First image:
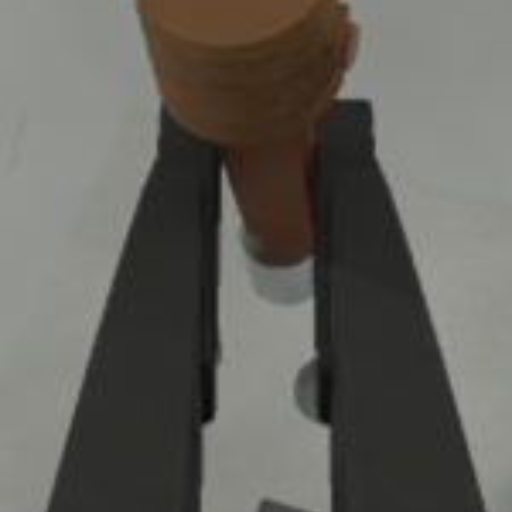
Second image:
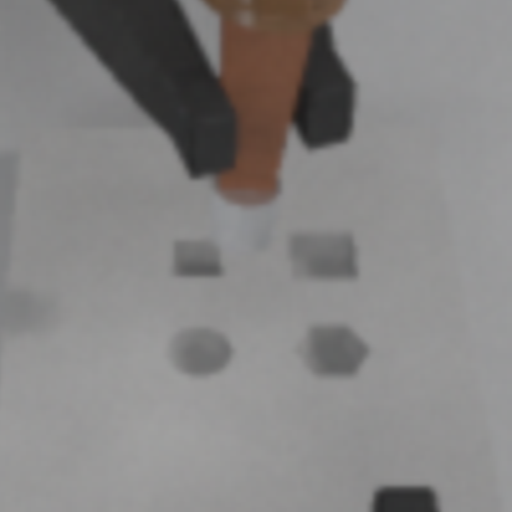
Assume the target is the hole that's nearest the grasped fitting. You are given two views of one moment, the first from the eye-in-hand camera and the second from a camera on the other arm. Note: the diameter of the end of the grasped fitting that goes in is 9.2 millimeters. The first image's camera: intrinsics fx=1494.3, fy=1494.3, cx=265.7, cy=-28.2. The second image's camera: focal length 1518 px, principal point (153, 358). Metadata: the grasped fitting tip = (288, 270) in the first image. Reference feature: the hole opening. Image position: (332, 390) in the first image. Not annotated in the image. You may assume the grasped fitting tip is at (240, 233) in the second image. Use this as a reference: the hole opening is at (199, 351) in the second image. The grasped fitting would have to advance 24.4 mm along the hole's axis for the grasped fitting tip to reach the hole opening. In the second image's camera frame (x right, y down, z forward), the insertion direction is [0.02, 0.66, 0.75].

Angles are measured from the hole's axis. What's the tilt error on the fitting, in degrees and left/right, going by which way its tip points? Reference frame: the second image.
4° left
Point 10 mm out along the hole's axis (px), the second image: (199, 304)

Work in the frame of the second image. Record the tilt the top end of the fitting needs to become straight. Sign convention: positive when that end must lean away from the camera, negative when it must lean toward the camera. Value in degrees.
-3°
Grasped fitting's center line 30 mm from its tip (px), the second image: (263, 44)
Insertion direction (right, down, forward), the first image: [0.02, 0.68, 0.73]
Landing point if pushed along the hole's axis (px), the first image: (291, 375)
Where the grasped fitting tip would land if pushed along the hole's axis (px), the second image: (236, 353)

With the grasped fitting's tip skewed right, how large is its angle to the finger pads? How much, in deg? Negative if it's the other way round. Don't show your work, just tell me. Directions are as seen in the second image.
-6
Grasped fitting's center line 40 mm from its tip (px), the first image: (248, 51)
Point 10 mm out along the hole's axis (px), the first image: (333, 350)

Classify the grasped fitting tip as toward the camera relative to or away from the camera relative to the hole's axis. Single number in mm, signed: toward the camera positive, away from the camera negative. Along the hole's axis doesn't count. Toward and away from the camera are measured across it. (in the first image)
-2.0

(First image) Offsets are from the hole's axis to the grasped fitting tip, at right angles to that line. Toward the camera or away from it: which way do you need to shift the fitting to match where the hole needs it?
Toward
